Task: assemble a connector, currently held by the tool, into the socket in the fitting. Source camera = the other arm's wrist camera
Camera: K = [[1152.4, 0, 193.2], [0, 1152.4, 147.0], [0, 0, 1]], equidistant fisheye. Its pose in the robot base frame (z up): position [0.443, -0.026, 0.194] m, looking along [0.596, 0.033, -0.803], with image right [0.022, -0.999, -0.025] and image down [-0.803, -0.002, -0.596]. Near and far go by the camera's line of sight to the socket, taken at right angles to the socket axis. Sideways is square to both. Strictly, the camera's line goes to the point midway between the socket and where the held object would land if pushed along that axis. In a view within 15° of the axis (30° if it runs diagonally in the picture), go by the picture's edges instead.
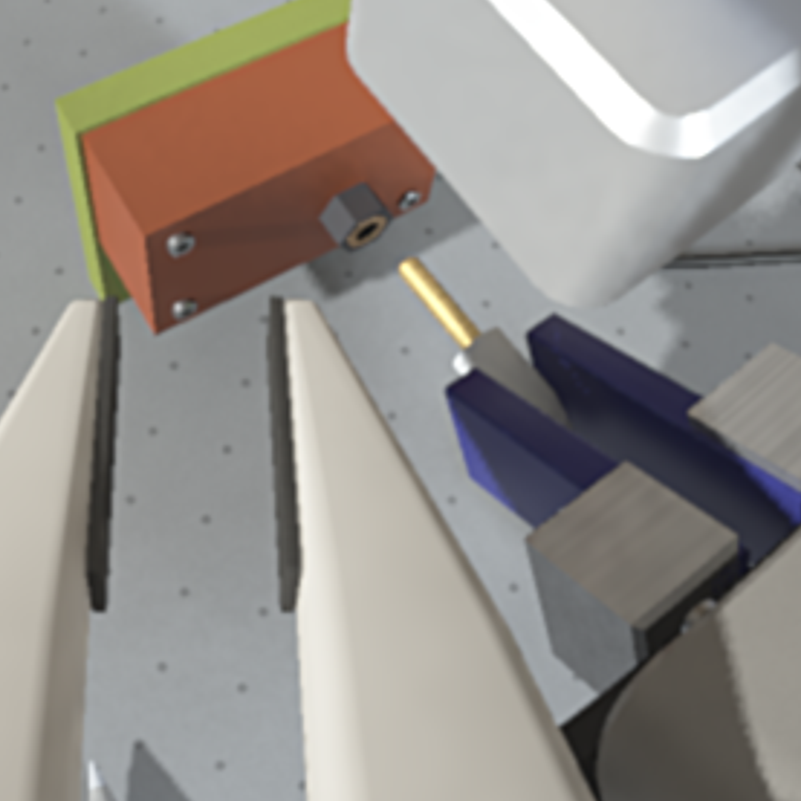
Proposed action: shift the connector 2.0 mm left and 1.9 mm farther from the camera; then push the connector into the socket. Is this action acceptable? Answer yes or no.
No. Swing the connector's tail end 3° left, pivoting on its tip. Then make that move, and slide it straight in.
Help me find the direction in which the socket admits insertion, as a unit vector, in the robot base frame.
[0.87, 0.49, 0.00]
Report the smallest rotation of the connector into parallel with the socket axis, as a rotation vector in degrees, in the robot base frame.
[1, -1, -3]
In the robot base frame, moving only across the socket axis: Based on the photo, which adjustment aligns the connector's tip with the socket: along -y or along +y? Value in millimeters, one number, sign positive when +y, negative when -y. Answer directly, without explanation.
1.0
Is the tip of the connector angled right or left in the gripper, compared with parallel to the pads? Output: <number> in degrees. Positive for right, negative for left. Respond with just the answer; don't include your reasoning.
0
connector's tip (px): [406, 263]
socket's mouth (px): [367, 231]
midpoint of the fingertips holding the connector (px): [513, 396]
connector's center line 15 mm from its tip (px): [465, 333]
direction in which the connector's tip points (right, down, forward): [-0.52, -0.66, 0.54]
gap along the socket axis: 9.4 mm
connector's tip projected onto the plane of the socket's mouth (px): [374, 220]
